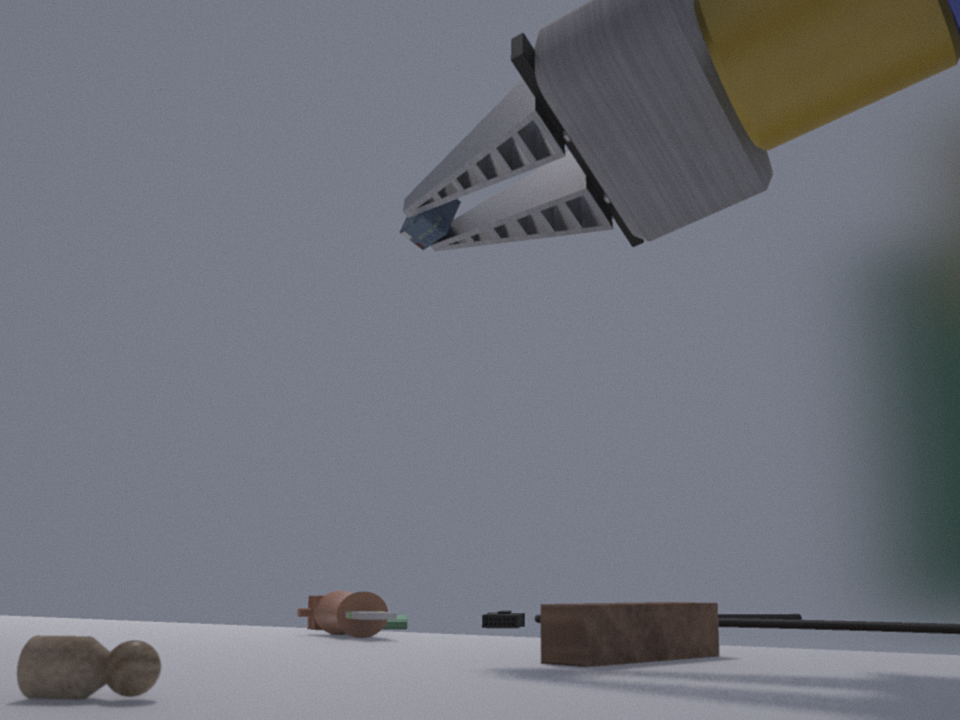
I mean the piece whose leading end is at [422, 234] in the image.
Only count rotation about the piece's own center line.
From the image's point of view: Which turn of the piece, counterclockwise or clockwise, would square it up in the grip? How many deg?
clockwise, 19°
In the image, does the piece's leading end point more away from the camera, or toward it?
toward
